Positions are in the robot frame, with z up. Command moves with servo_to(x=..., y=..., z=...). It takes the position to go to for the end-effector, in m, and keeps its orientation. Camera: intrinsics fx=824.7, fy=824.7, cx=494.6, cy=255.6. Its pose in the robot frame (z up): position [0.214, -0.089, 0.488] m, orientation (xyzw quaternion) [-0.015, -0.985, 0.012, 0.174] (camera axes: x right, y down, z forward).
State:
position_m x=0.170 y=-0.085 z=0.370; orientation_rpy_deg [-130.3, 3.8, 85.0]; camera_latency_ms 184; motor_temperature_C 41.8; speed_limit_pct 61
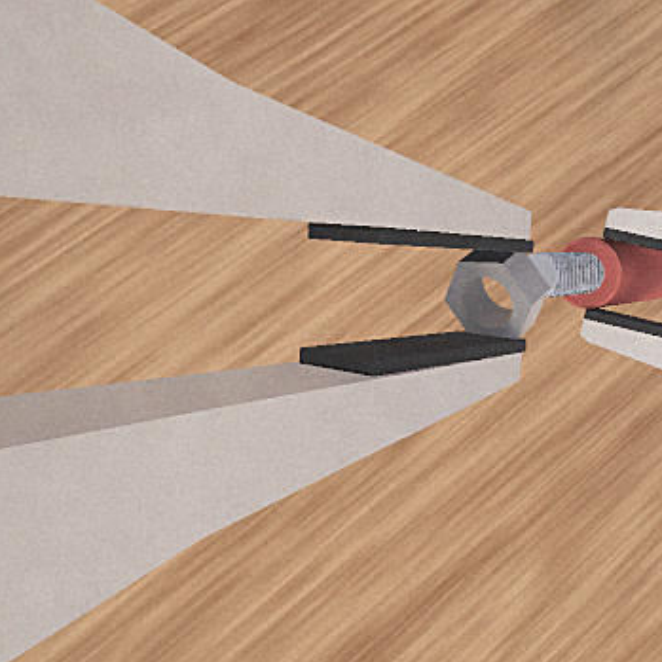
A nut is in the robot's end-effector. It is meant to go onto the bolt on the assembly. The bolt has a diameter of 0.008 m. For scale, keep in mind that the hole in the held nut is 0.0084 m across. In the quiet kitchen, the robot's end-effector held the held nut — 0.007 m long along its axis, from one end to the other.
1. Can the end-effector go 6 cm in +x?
servo_to(x=0.230, y=-0.085, z=0.370)
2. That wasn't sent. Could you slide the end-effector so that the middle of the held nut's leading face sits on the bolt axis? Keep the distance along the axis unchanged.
servo_to(x=0.171, y=-0.086, z=0.369)
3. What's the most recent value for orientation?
[-130.3, 3.8, 85.0]
